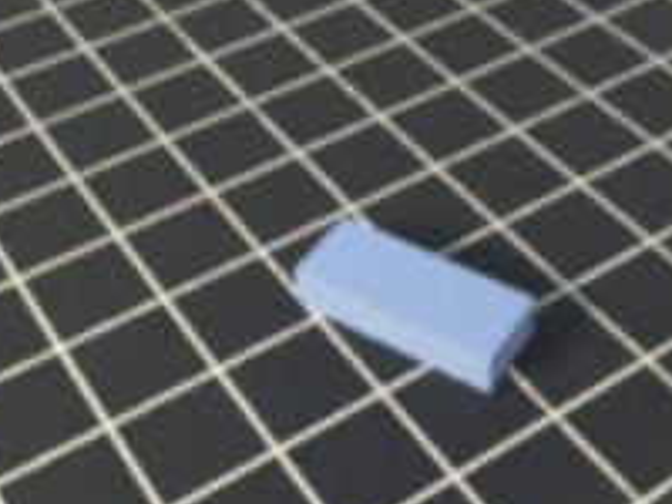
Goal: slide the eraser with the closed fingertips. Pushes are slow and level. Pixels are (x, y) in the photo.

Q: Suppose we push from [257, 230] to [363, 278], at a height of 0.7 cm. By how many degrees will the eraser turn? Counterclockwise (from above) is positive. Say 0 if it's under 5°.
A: 0

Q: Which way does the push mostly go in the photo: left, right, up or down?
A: right
